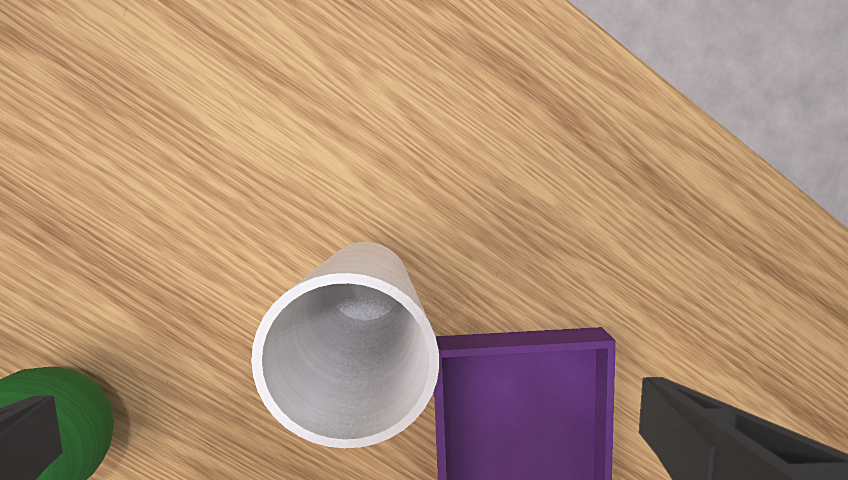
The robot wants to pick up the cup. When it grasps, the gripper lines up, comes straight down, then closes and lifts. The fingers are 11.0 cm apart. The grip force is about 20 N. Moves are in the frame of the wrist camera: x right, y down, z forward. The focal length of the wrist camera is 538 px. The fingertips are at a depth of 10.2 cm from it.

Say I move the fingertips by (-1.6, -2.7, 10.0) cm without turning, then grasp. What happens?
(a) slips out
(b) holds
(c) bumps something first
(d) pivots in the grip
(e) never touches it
a

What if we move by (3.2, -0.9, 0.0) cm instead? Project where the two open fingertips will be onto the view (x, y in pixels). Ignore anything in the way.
(228, 374) and (802, 357)
